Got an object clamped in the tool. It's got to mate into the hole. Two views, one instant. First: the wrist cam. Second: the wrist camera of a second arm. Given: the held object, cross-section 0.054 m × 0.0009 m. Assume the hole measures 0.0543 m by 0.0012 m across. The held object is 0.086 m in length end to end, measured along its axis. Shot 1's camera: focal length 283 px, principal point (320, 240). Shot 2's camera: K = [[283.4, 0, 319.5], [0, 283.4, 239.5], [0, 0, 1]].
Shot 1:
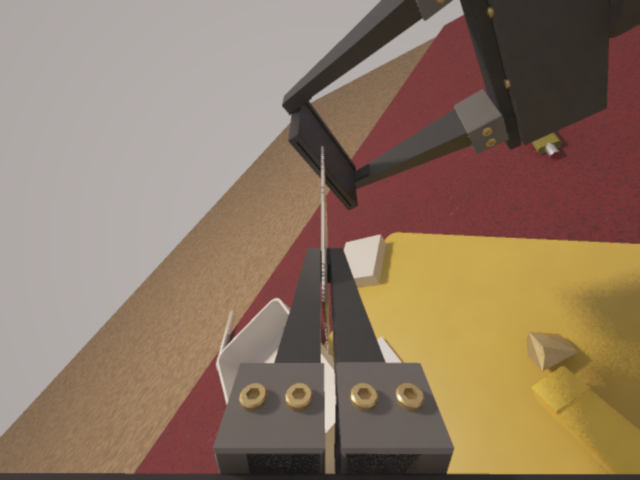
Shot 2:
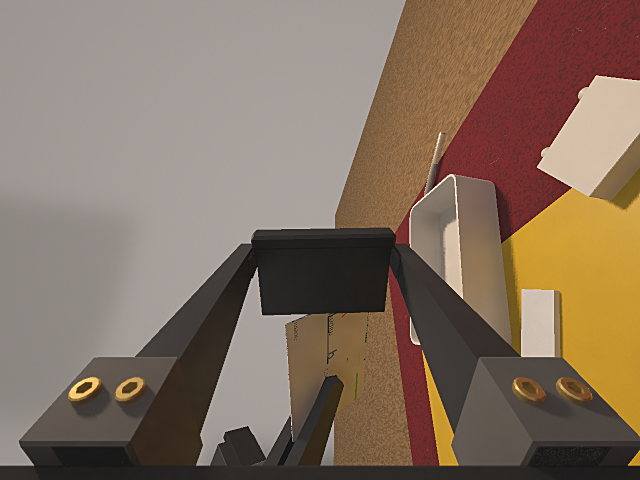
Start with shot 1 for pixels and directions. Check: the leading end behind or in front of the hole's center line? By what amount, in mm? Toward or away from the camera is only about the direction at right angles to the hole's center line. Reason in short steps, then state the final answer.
Shot 1: leading end at (324, 187), hole at (326, 177)
Shot 2: leading end at (331, 304), hole at (323, 309)
Let g be the gap along the axis, d the offset away from shot 1's camera, and s the offset to the right in shot 1
s ≈ -1.4 mm
In shot 1 it looks 5.3 mm out along the axis: 0.62 g + 0.78 d + 0.01 s = 5.3
In shot 2 it looks -2.5 mm out along the axis: 0.8 g - 0.36 d + 0.48 s = -2.5
Solving: g = 0.6 mm, d = 6.4 mm
=> Behind, 6.4 mm
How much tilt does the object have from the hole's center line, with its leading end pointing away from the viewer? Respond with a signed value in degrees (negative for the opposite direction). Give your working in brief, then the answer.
If it were straight, the object would be seen about 40° from end-on
It's seen about 40° from end-on
Its rear end leans 40 - 40 = 0°
=> 0
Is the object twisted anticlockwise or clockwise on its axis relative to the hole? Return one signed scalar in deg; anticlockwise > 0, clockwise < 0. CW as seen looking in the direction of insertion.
-32
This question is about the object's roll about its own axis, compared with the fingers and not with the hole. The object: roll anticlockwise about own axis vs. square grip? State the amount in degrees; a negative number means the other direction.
3
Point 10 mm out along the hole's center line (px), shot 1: (327, 189)
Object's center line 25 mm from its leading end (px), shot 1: (325, 218)
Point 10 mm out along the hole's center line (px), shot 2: (323, 325)
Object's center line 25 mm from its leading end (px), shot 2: (331, 342)
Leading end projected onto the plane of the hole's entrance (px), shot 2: (331, 303)
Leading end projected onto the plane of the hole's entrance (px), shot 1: (324, 186)
